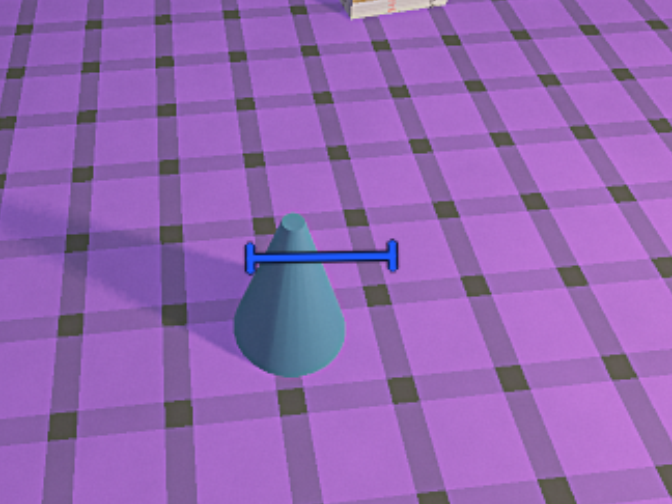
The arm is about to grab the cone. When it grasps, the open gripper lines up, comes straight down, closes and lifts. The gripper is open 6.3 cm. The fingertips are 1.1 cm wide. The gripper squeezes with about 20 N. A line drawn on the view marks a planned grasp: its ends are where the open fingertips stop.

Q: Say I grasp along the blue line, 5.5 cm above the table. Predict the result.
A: It's held firmly, and lifts cleanly.
